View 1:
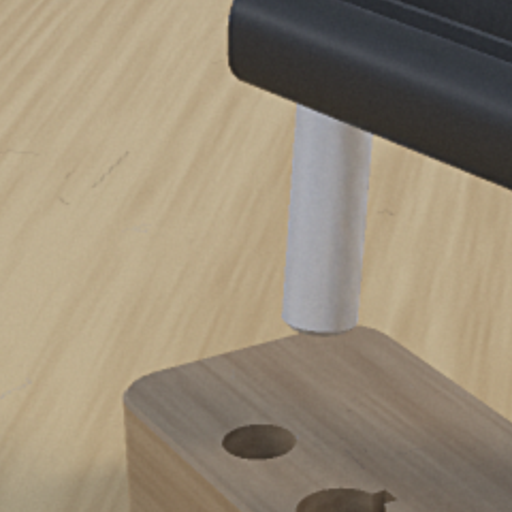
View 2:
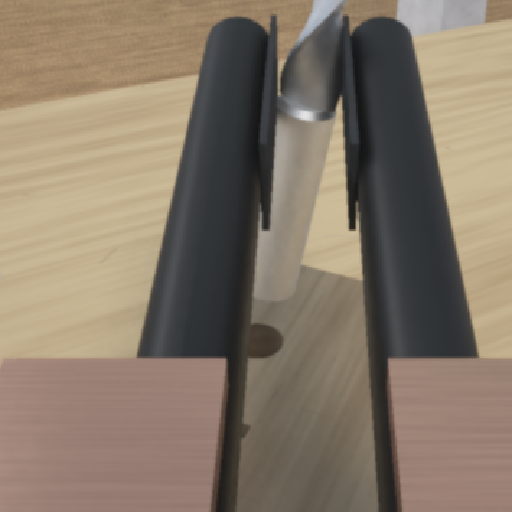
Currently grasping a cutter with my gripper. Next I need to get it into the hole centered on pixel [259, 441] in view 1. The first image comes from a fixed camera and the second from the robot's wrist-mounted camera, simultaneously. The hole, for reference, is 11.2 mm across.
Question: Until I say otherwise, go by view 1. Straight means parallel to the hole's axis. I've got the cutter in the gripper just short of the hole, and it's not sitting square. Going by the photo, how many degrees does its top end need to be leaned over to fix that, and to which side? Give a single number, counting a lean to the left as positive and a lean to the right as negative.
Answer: 5°
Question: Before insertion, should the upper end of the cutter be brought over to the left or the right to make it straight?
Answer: left
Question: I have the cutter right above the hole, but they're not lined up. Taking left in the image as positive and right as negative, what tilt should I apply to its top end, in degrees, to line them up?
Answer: 5°
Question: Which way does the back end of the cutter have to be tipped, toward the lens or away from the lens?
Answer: Toward the lens
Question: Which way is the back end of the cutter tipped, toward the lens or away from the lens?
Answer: Away from the lens
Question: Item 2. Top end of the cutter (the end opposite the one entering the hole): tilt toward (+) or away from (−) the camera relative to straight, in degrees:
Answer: -7°
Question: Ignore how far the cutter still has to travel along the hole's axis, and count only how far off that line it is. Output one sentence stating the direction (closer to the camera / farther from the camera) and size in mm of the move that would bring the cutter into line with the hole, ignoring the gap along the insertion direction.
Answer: Move it 6 mm farther from the camera.
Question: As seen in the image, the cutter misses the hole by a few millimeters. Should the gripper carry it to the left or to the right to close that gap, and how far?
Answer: To the left, 9 mm
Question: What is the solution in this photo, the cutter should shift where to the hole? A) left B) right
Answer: A
